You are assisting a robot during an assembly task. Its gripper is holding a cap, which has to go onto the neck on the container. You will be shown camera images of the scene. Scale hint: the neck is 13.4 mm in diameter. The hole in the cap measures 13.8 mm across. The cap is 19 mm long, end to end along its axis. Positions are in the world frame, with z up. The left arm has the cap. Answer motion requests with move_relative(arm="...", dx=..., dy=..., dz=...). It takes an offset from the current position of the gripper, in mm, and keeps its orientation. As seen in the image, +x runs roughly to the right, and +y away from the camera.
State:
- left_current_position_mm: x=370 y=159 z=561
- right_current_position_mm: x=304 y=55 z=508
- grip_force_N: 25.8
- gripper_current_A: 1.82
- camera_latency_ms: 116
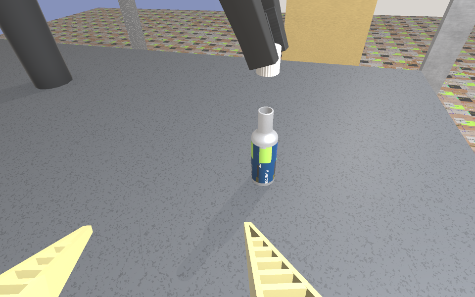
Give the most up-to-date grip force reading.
25.8 N
